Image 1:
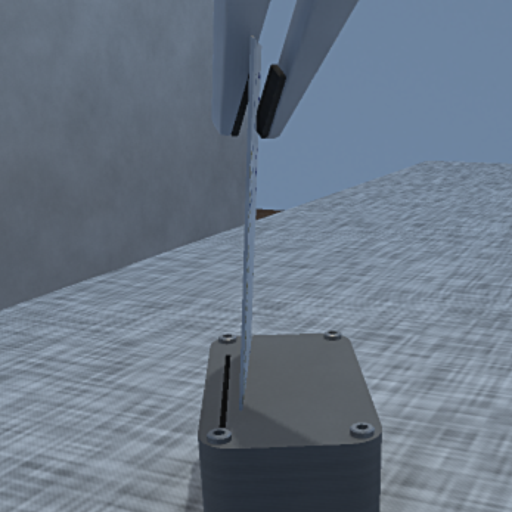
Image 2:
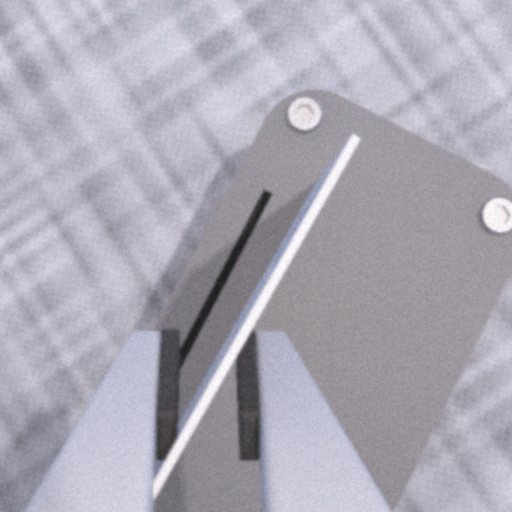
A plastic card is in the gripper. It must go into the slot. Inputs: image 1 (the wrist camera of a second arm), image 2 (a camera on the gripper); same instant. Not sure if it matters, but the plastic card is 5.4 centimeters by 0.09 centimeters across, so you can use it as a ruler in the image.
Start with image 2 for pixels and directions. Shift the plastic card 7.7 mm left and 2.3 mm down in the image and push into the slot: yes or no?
No. Swing the plastic card's back end 4° left, pivoting on its leading end. Twist it 2° counterclockwise, as seen from its back end. Then make that move, and push it straight in.
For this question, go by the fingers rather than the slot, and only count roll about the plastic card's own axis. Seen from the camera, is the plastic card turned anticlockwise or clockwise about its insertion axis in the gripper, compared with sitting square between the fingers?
Clockwise
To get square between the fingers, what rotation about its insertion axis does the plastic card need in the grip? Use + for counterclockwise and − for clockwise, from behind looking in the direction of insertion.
31°
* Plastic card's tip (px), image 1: (245, 374)
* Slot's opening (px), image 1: (225, 387)
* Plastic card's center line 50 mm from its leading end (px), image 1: (251, 194)
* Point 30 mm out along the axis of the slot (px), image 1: (219, 282)
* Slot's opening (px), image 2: (188, 344)
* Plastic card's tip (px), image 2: (235, 329)
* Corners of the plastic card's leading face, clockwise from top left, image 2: (313, 187), (318, 190), (154, 477), (149, 474)
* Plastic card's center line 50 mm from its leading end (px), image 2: (227, 352)
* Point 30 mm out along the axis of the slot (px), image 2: (161, 351)
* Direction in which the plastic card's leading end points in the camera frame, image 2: [0.04, 0.18, 0.98]
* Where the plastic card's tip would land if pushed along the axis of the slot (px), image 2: (236, 329)
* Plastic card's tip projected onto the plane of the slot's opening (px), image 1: (245, 379)
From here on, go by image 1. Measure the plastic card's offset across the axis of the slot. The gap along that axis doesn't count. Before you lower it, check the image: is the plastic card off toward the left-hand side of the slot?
No
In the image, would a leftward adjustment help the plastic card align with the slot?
Yes
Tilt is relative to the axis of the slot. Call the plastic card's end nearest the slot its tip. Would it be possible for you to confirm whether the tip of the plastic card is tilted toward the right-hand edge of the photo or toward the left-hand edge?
It is tilted toward the left-hand edge.
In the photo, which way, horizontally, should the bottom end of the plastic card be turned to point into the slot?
Right
